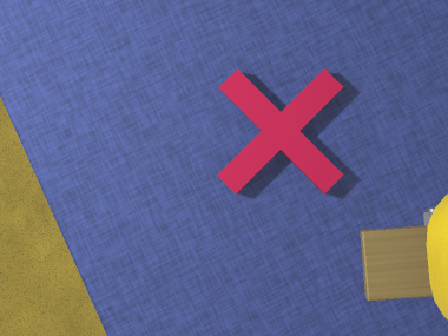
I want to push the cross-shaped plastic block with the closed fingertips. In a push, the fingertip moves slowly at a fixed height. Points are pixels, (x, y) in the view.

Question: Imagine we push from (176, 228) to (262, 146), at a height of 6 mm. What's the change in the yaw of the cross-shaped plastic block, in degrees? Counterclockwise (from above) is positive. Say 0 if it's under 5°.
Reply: 0
